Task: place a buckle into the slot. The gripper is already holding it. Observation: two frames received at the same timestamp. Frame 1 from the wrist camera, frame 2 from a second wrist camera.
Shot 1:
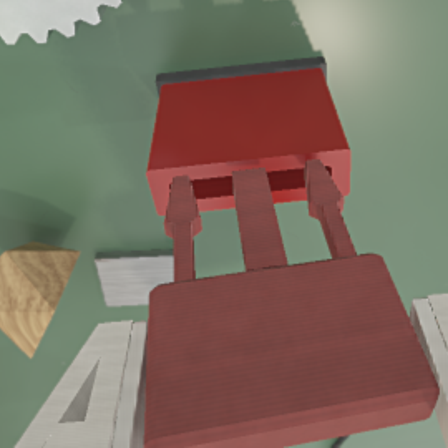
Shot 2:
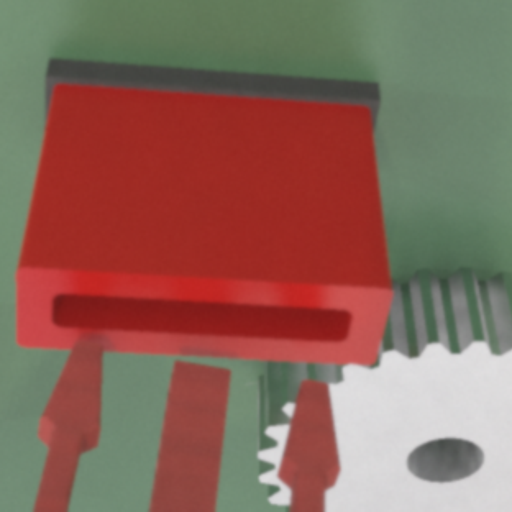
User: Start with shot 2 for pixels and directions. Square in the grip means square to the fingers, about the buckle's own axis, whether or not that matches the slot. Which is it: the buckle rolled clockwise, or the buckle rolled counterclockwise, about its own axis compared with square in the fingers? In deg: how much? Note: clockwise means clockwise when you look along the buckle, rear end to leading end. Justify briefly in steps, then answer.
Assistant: Across its leading end, its midline runs from (73, 352) to (326, 395)
Square in the fingers, that would run from (72, 357) to (327, 390)
So it's rolled about 4° clockwise
So: 4° clockwise

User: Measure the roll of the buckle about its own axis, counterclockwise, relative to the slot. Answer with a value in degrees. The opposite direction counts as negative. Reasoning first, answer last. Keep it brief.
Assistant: Across its leading end, its midline runs from (73, 352) to (326, 395)
Matched to the slot, that would run from (72, 357) to (327, 390)
So it's rolled about 4° clockwise
So: -4

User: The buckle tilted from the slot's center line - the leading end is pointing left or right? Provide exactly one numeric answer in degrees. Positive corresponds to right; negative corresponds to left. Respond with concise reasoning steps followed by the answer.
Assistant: Leading end at (200, 374)
10 mm back along its center line: (189, 456)
If it were straight, that would be at (197, 457)
The difference has a component of 8.1 px left
At about 9.55 px/mm, that's 8.1 / 9.55 = 0.8 mm
Its rear end leans asin(0.8 / 10) = 5° that way, so its leading end points right
So: 5

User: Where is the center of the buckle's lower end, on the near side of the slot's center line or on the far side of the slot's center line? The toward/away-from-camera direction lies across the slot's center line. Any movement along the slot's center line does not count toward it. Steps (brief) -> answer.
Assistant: Shot 2: leading end at (200, 374), slot at (202, 318)
Shot 1: leading end at (248, 175), slot at (251, 183)
Let g be the gap along the axis, d the offset away from shot 2's camera, and s the offset to the right in shot 2
s ≈ 0.0 mm
In shot 2 it looks 5.9 mm out along the axis: 0.79 g + 0.61 d = 5.9
In shot 1 it looks -1.5 mm out along the axis: 0.74 g - 0.67 d + 0.05 s = -1.5
Solving: g = 3.1 mm, d = 5.7 mm
So: Far side

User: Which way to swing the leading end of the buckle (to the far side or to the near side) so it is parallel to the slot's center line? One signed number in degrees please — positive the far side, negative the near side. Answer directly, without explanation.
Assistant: -1

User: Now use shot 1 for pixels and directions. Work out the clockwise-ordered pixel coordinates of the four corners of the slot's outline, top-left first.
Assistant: (167, 182), (331, 164), (331, 185), (172, 202)

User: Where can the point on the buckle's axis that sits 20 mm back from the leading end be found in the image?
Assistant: (266, 270)

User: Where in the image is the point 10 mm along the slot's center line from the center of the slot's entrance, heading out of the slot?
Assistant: (254, 224)

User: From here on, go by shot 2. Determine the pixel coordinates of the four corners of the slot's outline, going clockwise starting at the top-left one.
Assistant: (51, 292), (354, 309), (346, 343), (51, 327)

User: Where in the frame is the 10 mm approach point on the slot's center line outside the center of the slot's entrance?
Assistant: (199, 398)

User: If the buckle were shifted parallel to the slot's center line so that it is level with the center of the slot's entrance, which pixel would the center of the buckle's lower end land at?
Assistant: (201, 350)

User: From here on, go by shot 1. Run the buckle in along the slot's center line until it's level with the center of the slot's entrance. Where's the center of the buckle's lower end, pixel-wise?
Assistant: (247, 164)

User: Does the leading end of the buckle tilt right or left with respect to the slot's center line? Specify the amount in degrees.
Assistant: 5° left
